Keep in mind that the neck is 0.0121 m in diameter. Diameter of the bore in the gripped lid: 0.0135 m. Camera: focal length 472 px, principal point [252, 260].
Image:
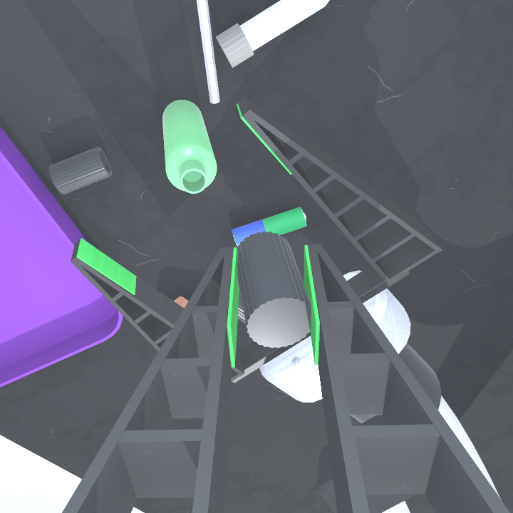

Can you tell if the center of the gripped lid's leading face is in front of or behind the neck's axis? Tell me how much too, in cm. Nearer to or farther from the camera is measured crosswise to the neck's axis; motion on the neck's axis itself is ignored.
0.30 cm in front

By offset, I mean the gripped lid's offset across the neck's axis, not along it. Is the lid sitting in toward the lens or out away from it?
in

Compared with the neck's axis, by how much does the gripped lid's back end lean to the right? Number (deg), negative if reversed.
-3

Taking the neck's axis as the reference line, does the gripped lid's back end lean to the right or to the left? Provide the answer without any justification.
Left

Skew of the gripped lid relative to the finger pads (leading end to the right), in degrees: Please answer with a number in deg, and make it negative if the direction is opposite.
-9

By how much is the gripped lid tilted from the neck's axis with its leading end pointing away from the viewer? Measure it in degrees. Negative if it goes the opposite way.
-3

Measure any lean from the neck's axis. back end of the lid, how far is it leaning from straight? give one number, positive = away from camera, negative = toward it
+3°

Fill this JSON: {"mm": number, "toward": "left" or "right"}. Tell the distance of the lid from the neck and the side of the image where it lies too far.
{"mm": 17.2, "toward": "right"}
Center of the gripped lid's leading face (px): [262, 255]
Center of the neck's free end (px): [193, 181]
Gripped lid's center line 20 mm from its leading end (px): [274, 298]
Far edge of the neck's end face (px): [197, 193]
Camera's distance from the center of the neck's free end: 21.3 cm
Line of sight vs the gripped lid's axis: 37°
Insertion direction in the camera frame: [-0.18, -0.55, 0.82]
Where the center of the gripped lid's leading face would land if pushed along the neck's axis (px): [230, 165]
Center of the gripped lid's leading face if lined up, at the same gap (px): [211, 277]
